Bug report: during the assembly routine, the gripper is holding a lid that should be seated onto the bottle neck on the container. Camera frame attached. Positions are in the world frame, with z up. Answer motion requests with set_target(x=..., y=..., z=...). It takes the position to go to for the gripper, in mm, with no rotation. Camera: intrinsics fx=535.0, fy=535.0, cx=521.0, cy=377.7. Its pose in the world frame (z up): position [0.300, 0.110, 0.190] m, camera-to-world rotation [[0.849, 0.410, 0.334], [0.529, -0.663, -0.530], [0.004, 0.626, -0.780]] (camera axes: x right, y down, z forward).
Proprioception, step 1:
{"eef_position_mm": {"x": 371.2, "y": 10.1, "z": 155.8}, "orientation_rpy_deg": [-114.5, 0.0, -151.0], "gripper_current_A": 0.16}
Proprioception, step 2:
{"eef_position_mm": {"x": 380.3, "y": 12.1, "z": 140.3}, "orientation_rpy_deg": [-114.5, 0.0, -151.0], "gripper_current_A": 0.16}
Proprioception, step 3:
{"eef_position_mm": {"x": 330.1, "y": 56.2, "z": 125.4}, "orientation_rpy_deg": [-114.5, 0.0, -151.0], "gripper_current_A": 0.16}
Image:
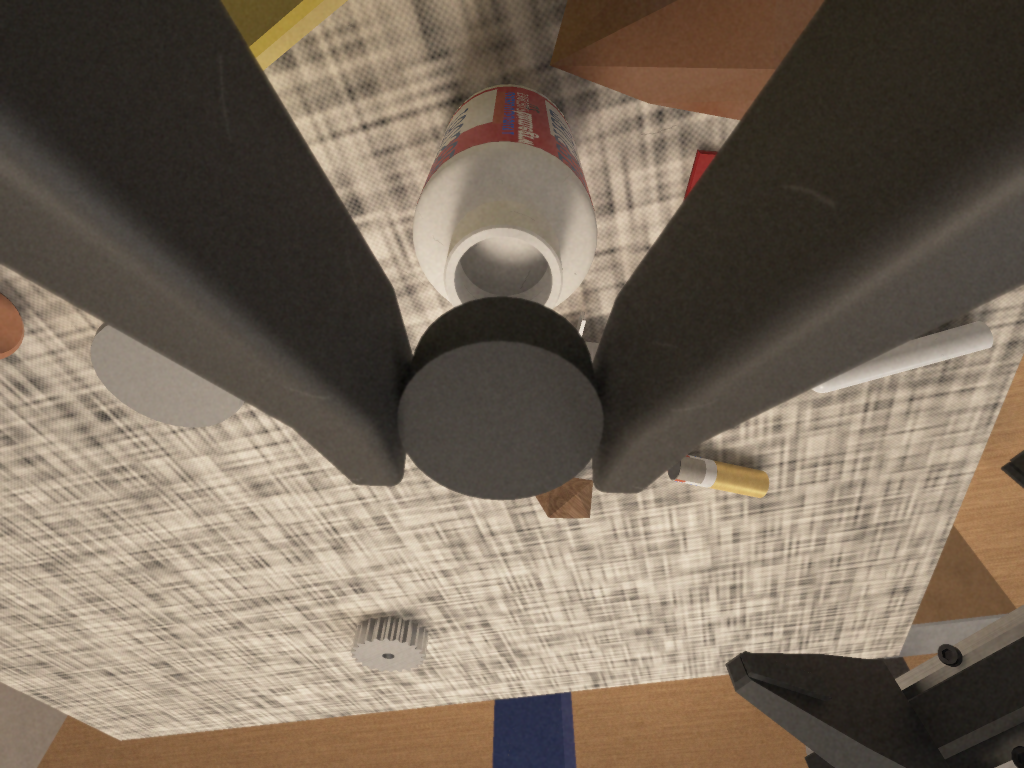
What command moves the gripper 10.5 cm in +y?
set_target(x=330.1, y=161.2, z=125.4)

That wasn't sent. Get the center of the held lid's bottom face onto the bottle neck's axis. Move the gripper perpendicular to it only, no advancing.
set_target(x=329.6, y=55.9, z=125.4)

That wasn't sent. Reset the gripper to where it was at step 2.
set_target(x=380.3, y=12.1, z=140.3)
